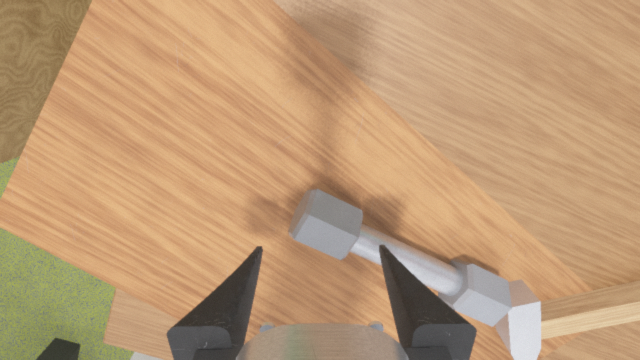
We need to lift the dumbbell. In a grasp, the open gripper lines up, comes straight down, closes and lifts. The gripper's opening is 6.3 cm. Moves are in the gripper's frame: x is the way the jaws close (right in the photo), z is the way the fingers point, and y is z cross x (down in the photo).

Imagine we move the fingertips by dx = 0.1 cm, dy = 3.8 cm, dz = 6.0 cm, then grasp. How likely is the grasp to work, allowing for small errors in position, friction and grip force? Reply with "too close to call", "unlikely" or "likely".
unlikely

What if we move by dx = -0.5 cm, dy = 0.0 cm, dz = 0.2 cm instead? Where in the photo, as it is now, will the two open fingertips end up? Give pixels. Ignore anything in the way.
(254, 246) and (368, 244)

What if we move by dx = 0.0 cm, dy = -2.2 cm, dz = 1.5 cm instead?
(263, 199) and (376, 198)

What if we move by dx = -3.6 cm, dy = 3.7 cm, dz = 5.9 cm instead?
(231, 241) and (314, 240)

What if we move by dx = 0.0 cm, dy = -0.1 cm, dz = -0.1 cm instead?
(262, 247) and (379, 246)
